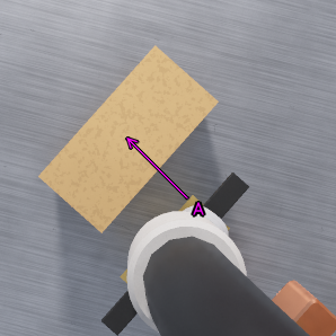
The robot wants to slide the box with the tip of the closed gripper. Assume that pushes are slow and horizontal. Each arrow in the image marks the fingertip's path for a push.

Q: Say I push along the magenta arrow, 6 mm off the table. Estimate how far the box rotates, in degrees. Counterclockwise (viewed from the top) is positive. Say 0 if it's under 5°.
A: 0
